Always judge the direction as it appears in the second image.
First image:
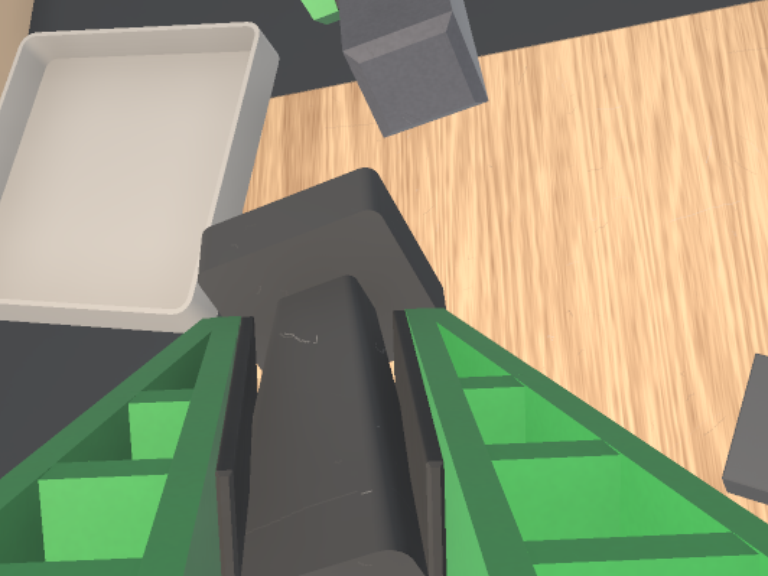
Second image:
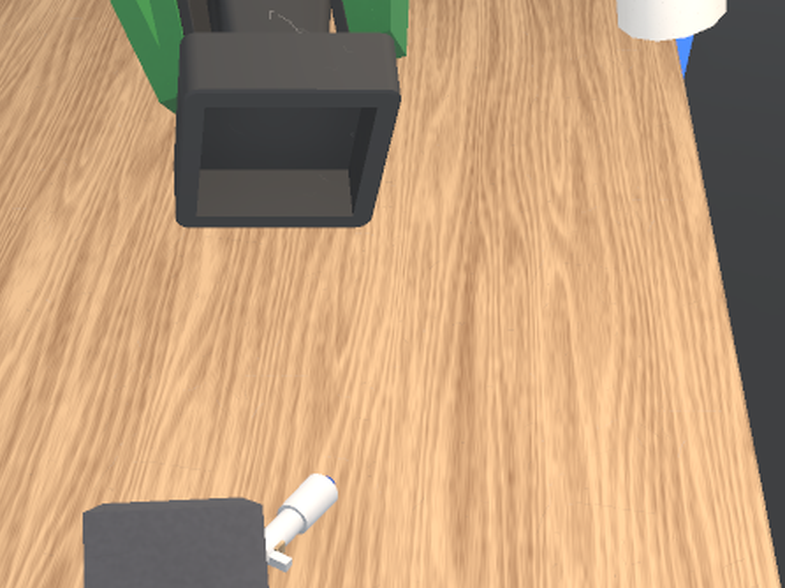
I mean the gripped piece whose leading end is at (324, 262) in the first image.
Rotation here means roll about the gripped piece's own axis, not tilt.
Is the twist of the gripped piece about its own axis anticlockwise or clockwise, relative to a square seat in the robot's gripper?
clockwise
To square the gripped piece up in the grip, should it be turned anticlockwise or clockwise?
anticlockwise
